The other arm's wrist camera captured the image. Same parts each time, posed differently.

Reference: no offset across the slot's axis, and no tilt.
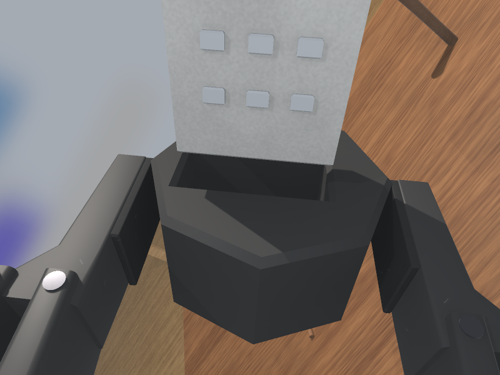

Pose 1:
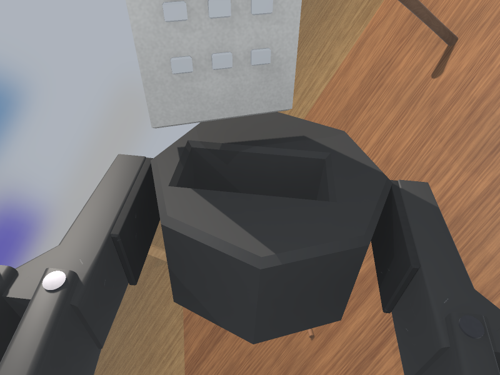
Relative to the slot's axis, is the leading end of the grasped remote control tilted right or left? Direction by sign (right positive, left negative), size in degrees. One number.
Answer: +2
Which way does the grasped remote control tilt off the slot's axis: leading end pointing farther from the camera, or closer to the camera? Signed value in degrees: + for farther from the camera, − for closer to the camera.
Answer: +2
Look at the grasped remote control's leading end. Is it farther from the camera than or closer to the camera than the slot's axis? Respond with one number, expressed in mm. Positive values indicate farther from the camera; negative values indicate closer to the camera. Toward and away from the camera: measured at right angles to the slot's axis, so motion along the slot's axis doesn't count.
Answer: +14.1
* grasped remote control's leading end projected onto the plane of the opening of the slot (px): [219, 140]

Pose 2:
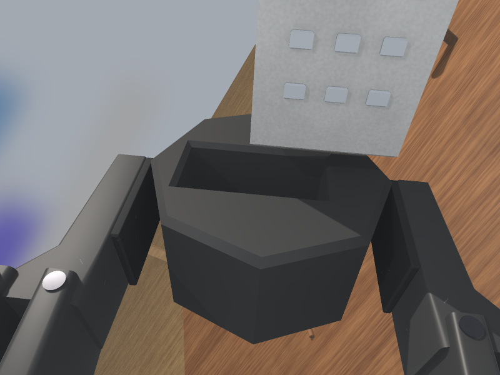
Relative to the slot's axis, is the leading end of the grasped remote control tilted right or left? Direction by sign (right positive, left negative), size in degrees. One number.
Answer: -1
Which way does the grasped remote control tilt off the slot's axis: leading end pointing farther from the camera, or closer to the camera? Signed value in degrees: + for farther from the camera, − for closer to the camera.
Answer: +1
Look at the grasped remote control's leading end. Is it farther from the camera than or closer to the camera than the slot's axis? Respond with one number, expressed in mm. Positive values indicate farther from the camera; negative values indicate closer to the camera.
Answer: +8.5
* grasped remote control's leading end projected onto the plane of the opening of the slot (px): [316, 158]

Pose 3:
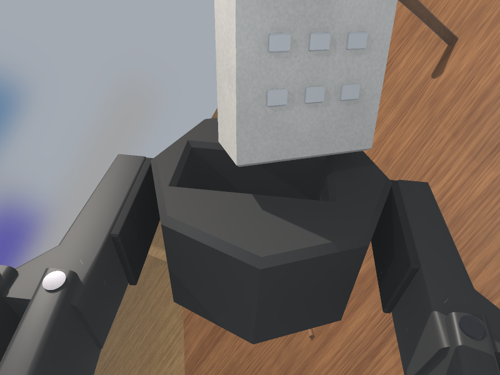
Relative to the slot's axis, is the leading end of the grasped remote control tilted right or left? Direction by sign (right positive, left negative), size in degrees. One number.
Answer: +3
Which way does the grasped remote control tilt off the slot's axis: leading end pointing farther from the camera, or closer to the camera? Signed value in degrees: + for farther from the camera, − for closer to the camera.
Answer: -12
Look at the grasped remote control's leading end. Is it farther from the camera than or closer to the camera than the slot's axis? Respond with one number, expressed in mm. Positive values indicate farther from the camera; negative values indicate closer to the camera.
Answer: +4.1
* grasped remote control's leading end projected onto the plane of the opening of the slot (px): [291, 163]

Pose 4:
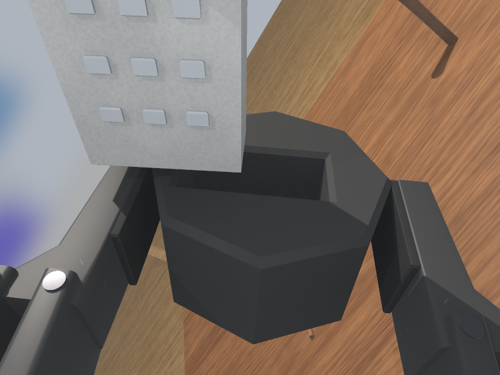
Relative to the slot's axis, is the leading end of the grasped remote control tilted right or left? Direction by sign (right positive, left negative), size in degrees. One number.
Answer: +2
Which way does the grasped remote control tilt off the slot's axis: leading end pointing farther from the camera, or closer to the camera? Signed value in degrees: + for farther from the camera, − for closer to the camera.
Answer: +5
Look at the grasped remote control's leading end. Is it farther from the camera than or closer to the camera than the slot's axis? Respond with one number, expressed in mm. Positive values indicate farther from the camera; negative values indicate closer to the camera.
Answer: +2.9
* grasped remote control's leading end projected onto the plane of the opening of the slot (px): [174, 163]

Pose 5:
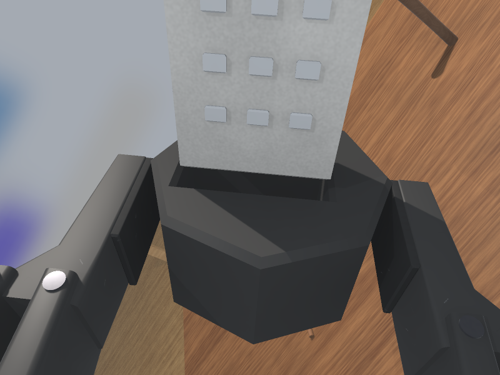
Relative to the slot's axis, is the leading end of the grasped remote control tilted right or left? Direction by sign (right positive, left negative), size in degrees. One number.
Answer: 0
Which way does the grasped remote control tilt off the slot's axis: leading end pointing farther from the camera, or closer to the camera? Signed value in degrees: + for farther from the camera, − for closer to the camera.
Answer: 0
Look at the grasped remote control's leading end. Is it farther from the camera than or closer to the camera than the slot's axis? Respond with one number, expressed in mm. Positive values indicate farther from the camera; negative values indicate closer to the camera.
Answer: +0.3
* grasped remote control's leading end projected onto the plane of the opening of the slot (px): [256, 167]

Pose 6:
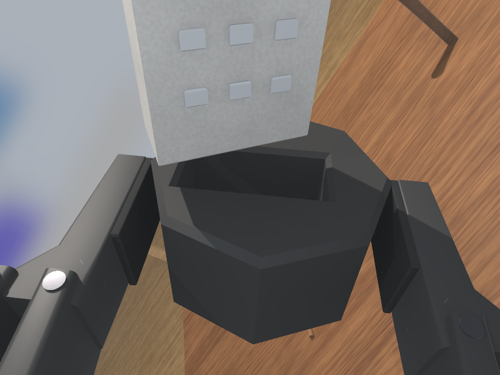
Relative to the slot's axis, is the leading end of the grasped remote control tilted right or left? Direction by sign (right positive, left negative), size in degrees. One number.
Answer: 0
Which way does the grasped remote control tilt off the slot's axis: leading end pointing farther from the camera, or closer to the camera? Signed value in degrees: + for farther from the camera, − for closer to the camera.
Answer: +2
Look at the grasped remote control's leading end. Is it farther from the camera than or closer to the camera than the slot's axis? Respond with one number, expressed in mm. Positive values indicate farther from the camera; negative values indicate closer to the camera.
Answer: +0.1
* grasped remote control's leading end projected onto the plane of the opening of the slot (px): [226, 167]

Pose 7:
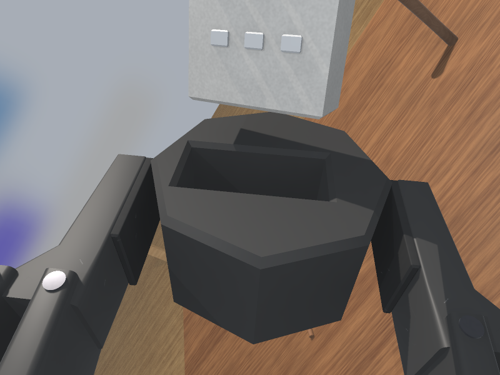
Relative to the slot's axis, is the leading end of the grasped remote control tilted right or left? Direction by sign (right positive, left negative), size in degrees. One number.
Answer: -1
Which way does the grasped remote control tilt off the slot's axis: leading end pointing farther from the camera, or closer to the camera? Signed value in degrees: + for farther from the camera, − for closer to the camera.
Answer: -18
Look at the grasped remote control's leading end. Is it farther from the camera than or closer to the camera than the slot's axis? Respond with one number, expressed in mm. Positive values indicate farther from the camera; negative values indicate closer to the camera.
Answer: +12.1
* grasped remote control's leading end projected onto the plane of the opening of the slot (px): [260, 145]
